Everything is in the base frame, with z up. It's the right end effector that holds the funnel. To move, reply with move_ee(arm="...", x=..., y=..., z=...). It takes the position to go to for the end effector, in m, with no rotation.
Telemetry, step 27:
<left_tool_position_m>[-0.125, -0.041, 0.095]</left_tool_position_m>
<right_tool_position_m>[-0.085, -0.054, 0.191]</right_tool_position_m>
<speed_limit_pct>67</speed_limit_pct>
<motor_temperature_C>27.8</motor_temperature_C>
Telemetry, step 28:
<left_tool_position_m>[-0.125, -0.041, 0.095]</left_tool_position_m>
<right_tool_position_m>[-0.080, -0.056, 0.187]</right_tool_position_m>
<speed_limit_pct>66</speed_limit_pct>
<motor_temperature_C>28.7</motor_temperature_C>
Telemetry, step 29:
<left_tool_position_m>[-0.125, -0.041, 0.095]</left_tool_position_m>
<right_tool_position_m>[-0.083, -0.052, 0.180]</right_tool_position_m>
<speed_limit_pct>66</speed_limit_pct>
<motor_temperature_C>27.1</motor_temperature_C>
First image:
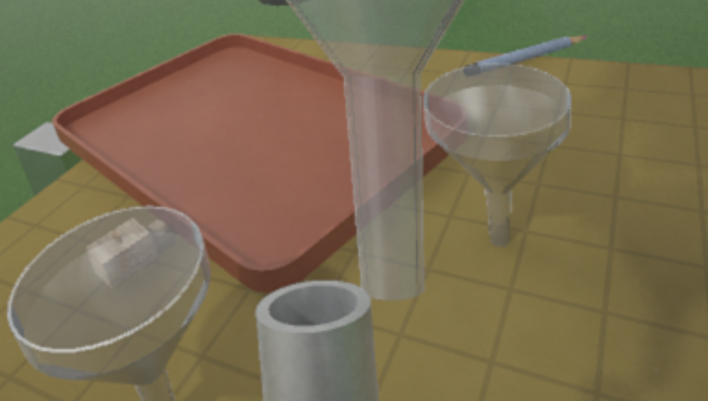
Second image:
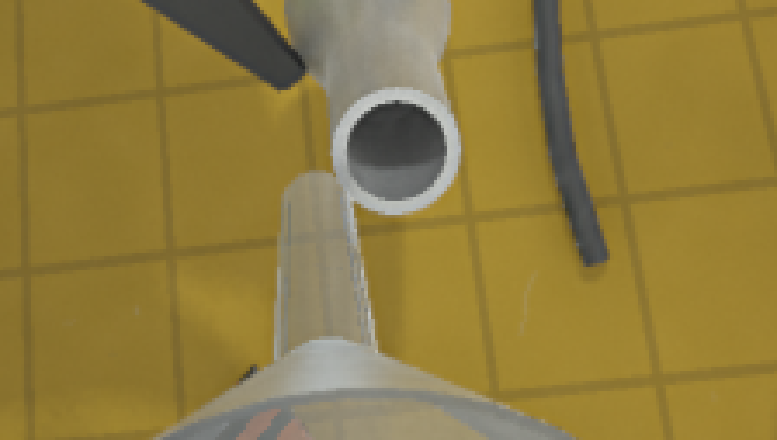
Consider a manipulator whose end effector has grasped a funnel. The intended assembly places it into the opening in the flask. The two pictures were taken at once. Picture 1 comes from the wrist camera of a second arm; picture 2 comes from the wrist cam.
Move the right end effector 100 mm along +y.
move_ee(arm="right", x=-0.083, y=0.048, z=0.180)
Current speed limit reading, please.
66%
